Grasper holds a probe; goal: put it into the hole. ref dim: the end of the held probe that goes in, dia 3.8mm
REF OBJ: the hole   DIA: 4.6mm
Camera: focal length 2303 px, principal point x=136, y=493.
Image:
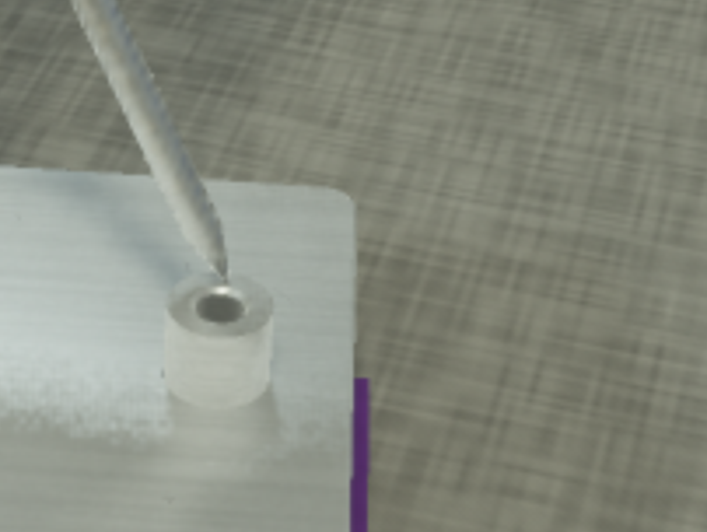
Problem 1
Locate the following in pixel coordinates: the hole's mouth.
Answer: x=220, y=304

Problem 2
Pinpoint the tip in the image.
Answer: x=227, y=280

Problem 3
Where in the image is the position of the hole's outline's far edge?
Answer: x=220, y=289

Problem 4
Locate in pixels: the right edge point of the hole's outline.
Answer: x=244, y=305

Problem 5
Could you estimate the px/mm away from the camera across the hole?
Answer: 6.5

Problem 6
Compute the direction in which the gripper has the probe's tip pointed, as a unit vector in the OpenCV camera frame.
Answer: [0.42, 0.80, 0.43]

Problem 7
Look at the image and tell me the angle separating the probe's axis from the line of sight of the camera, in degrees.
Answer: 68

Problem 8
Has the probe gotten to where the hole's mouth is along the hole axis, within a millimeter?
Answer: yes

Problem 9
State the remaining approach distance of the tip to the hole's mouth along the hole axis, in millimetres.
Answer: 0.3 mm

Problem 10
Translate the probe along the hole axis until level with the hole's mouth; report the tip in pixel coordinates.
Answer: x=226, y=282

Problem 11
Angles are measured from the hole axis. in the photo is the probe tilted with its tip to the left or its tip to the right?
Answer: right

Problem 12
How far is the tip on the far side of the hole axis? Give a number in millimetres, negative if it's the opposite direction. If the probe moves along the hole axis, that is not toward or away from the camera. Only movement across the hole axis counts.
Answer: +3.4

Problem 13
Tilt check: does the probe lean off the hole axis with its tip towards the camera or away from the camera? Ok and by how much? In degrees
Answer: 13 degrees towards

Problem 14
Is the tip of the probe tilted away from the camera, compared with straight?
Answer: No

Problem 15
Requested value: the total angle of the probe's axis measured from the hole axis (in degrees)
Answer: 29
